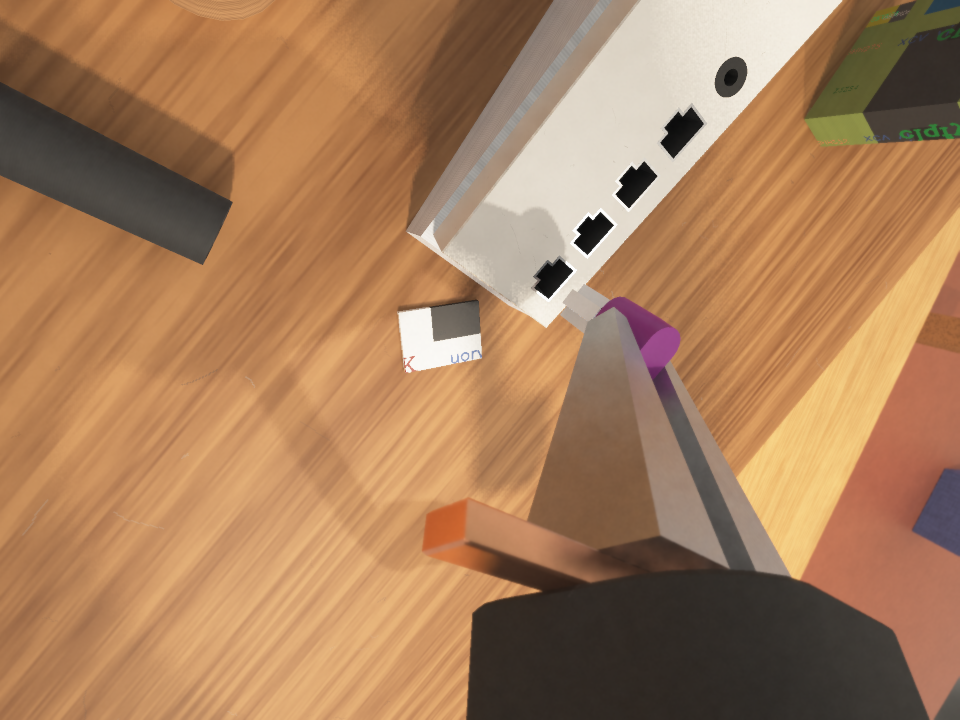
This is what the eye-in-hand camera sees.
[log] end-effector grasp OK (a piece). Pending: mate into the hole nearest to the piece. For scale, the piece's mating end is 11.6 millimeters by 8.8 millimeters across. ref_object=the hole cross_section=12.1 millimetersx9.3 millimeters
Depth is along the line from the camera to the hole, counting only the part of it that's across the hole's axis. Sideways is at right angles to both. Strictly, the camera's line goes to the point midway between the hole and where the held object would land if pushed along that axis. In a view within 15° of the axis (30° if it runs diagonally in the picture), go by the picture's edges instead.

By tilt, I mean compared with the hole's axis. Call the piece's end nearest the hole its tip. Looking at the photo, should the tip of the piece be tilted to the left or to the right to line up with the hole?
To the right.
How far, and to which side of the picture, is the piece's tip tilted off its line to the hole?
8° to the left
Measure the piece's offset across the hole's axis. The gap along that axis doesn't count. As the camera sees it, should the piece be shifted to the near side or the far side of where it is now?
the near side
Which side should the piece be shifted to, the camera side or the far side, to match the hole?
The camera side, 4.3 mm.
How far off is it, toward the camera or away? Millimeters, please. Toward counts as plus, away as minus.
-4.3 mm
